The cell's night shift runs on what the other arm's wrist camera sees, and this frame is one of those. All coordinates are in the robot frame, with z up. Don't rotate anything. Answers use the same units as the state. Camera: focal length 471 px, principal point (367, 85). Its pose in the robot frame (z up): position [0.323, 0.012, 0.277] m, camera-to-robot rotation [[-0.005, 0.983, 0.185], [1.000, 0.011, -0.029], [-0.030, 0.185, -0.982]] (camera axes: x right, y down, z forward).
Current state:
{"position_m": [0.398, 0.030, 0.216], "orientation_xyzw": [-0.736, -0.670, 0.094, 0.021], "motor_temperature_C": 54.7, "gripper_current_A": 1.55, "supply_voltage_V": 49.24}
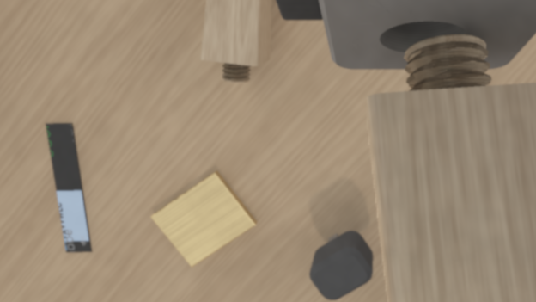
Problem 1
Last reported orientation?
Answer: [-0.736, -0.670, 0.094, 0.021]

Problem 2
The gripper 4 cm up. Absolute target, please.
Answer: [0.398, 0.030, 0.256]
